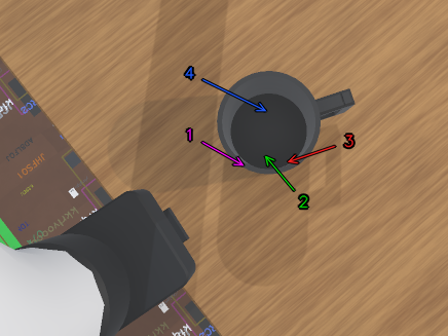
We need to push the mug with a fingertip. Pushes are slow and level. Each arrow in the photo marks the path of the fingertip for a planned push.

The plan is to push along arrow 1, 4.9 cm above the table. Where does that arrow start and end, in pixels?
From (202, 142) to (242, 165)

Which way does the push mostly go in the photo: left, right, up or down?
right

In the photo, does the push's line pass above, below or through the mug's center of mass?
Below it

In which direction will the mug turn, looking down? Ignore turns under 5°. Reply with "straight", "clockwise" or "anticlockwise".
anticlockwise
